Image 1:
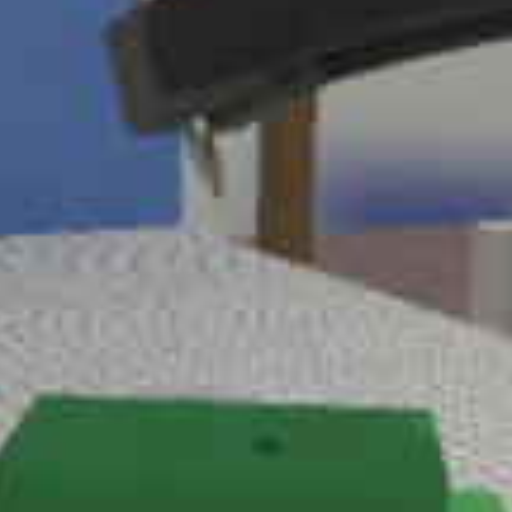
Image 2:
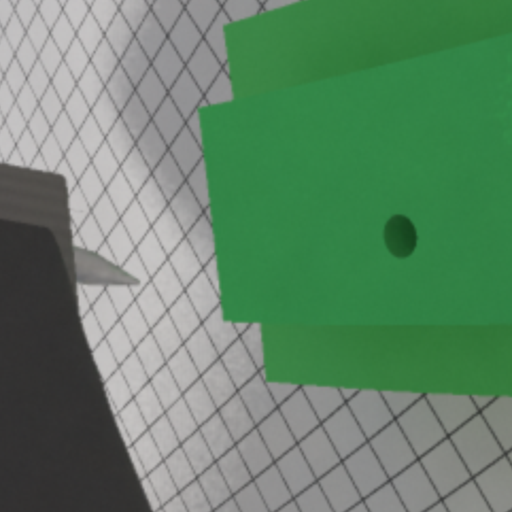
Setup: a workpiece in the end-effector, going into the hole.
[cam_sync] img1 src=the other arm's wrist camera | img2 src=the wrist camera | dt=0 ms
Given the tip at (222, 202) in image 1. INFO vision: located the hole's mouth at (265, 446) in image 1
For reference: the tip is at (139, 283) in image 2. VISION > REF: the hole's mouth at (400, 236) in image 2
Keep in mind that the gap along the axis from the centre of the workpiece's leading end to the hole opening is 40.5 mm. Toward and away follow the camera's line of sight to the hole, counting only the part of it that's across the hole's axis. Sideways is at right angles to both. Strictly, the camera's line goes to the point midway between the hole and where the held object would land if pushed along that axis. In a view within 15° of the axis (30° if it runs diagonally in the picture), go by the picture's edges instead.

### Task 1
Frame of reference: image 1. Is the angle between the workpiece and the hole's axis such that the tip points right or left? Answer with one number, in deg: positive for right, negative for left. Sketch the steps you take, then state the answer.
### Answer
Tip at (222, 202)
10 mm back along its center line: (201, 144)
If it were straight, that would be at (223, 137)
The difference has a component of 22.6 px left
At about 6.5 px/mm, that's 22.6 / 6.5 = 3.5 mm
Its rear end leans asin(3.5 / 10) = 20° that way, so its tip points right
So: 20
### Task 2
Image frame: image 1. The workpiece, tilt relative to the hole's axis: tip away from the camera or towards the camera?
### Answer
Towards
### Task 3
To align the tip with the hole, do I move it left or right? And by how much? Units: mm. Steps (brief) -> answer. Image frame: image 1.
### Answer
Tip at (222, 202), hole at (265, 446)
Gap along the axis ≈ 40.5 mm
Pushed straight in, it lands at (220, 443)
Its miss has a component of 45.5 px left
Scale that way ≈ 5.99 px/mm
Offset = 45.5 / 5.99 = 7.6 mm
So: Right, 7.6 mm
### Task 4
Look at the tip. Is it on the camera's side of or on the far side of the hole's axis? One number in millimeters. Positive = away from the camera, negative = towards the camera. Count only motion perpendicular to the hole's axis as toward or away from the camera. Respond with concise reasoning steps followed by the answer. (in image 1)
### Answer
Image 1: tip at (222, 202), hole at (265, 446)
Image 2: tip at (139, 283), hole at (400, 236)
Let g be the gap along the axis, d the offset away from image 1's camera, and s the offset to the right in image 1
s ≈ -7.6 mm
In image 1 it looks 38.5 mm out along the axis: 0.94 g + 0.33 d + 0.01 s = 38.5
In image 2 it looks -1.6 mm across the axis (down is positive): -1.0 d + 0.08 s = -1.6
Solving: g = 40.7 mm, d = 1.0 mm
So: 1.0
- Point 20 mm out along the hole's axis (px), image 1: (268, 331)
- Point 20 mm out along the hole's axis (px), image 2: (300, 261)
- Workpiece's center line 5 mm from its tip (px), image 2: (102, 272)
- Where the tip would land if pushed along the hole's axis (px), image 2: (361, 235)
